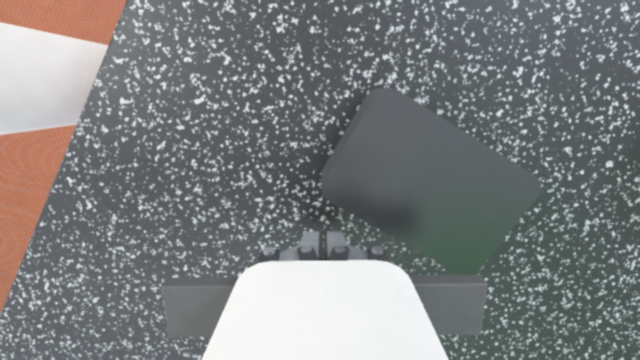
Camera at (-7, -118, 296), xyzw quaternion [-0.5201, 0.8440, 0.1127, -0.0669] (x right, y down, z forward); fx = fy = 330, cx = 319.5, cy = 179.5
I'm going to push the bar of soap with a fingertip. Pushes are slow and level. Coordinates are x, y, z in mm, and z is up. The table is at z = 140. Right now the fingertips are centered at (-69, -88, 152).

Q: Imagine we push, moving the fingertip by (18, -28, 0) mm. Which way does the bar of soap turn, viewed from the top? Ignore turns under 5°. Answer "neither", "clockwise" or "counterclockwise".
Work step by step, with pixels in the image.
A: The push goes from (323, 240) to (361, 182).
In the image, it goes mostly up.
The center of mass is at (422, 181).
The push's line passes left of the center of mass.
Pushing up, left of the center of mass, turns it clockwise.
Answer: clockwise
